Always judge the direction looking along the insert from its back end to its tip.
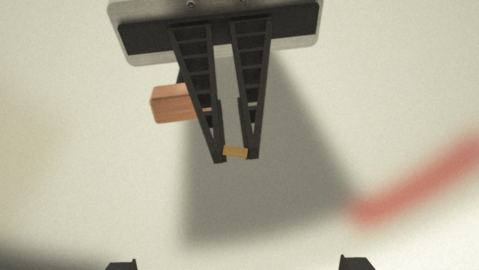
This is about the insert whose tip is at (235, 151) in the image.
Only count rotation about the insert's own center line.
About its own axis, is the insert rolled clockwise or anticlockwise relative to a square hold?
Anticlockwise
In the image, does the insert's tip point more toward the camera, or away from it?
Toward
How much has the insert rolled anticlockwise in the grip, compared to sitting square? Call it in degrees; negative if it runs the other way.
16
